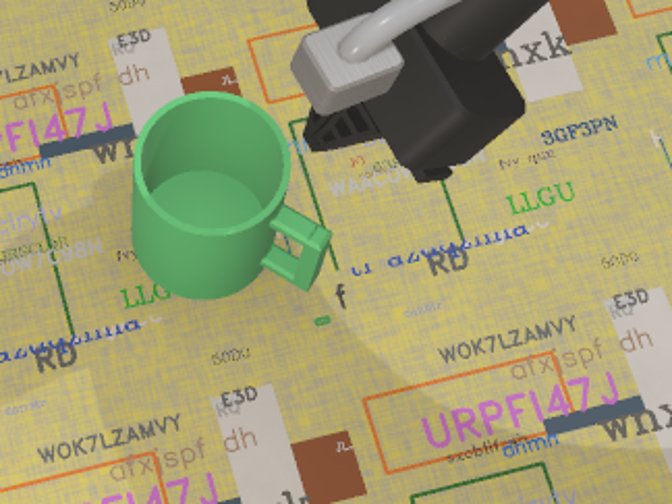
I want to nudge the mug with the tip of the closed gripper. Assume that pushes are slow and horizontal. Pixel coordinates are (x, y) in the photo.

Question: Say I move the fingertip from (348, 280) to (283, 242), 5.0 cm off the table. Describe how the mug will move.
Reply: It slides along with almost no turn.
